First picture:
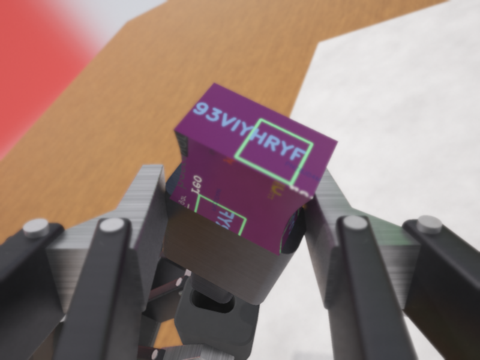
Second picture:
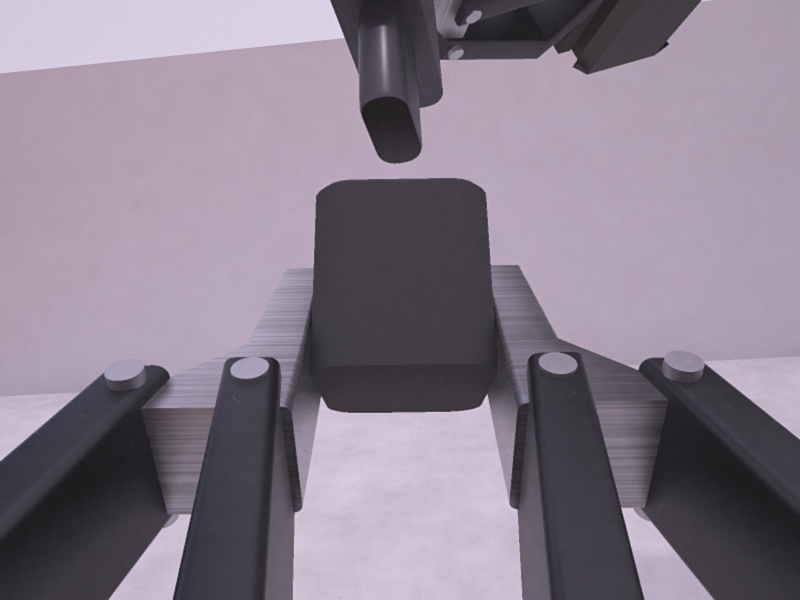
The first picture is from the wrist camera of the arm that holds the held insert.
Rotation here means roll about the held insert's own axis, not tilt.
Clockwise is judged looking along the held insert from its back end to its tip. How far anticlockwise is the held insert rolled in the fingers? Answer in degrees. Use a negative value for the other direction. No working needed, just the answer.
-27.0
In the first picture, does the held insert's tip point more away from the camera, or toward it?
away
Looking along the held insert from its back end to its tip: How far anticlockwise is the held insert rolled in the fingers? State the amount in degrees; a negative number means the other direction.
-27.0
